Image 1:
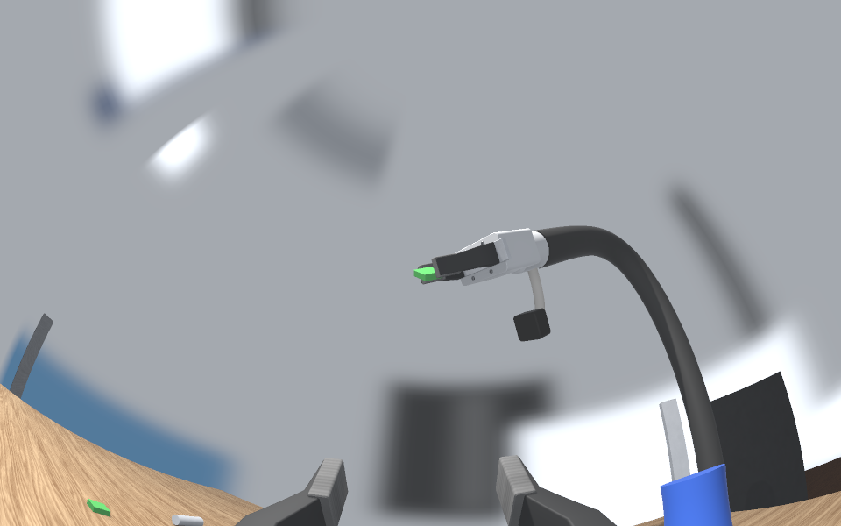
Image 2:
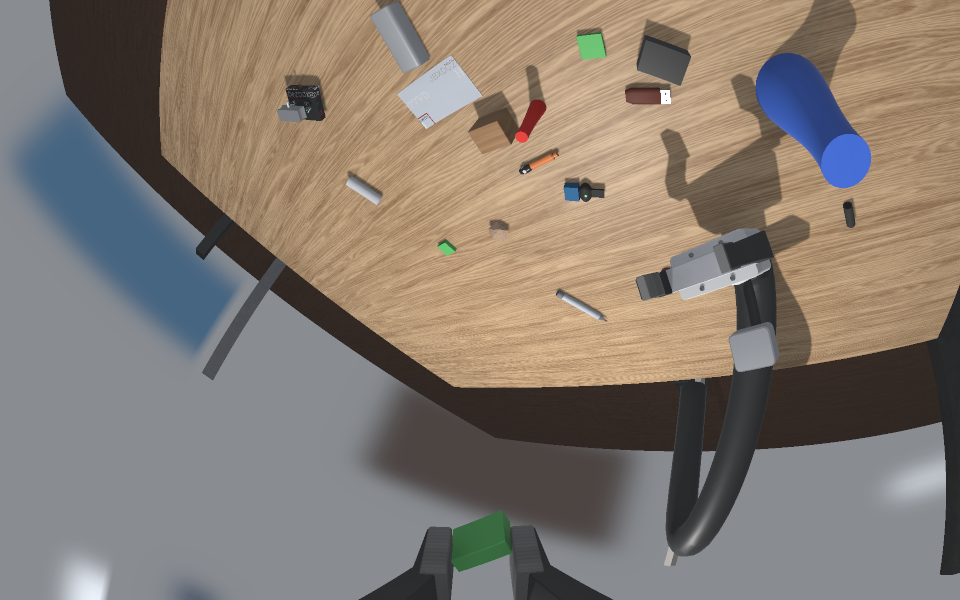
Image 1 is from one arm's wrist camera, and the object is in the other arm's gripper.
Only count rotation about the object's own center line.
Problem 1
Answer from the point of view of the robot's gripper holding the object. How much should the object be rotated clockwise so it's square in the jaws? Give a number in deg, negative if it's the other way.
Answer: 27
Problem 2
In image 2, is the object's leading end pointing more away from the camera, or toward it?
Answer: away
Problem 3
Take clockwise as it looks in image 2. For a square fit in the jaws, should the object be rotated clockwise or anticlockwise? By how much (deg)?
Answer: clockwise, 27°
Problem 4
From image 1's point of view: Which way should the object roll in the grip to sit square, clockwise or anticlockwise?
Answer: anticlockwise
